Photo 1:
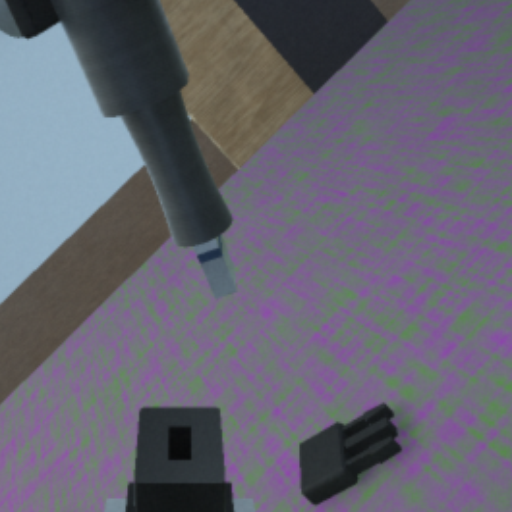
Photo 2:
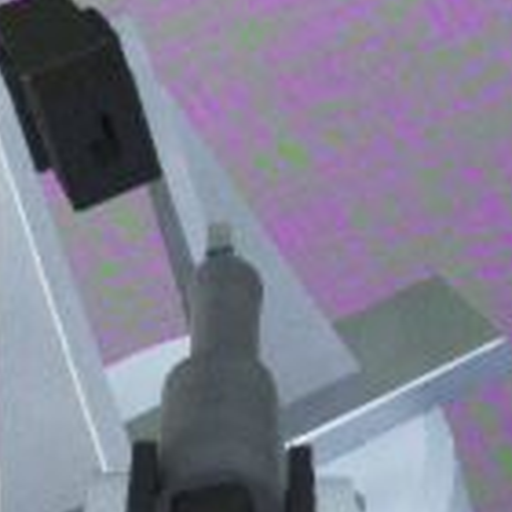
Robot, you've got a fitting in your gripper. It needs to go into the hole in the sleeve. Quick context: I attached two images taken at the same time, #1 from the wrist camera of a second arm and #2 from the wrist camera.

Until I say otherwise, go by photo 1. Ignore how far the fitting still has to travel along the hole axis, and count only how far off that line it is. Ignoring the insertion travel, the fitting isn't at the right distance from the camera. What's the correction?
Move it farther from the camera.
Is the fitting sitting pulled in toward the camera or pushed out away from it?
Pulled in toward the camera, 3.4 mm.
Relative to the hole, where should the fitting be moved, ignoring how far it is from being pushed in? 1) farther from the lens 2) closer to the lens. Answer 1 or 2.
1
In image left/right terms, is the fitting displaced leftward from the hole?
No
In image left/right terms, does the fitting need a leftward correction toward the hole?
Yes
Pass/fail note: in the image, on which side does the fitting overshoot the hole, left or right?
Right
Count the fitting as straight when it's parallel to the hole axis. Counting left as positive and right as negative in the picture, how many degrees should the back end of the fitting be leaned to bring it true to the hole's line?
-21°
